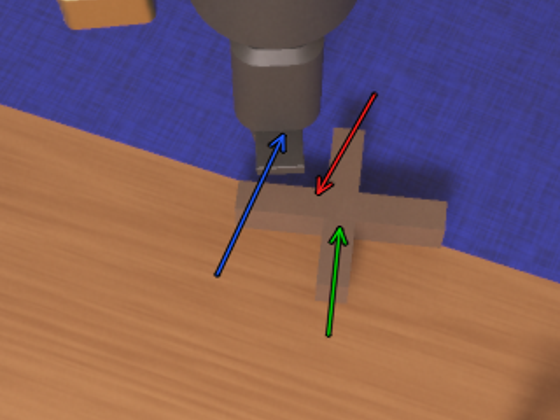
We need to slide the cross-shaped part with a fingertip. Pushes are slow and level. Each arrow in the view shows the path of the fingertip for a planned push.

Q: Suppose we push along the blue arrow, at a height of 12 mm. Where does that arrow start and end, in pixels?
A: From [217, 274] to [283, 135]

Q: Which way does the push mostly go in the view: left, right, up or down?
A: up

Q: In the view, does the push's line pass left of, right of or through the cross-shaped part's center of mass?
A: Left of it

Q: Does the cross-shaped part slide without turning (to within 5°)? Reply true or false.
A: false
